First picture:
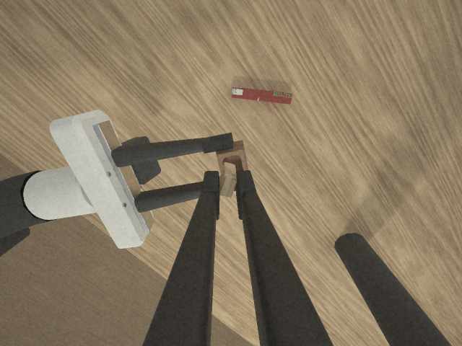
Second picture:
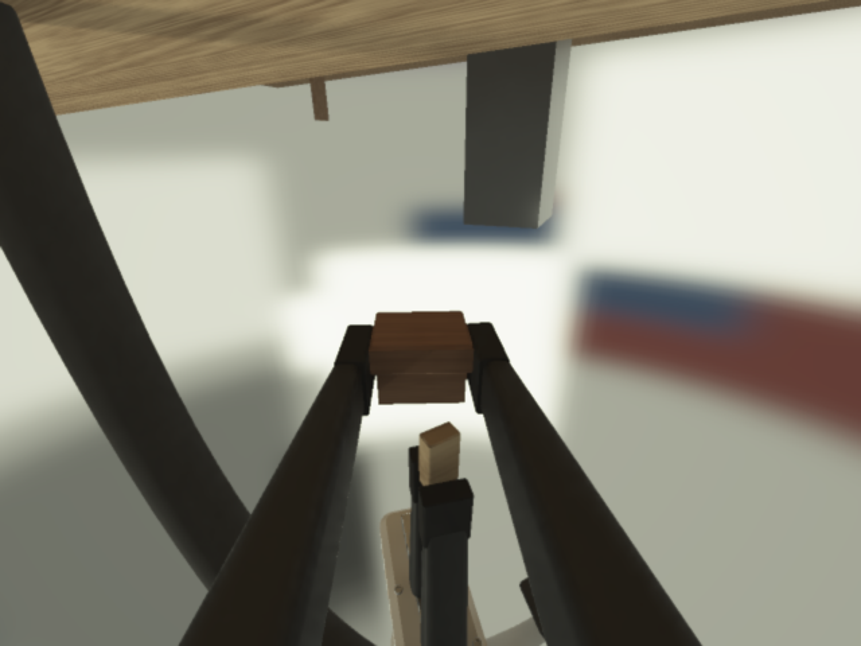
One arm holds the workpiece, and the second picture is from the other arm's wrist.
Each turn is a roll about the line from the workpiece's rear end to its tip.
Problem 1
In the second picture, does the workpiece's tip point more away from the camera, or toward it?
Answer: Toward

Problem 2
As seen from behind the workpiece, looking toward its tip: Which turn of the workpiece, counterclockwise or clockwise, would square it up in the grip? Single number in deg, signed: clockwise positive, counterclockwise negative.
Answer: -17
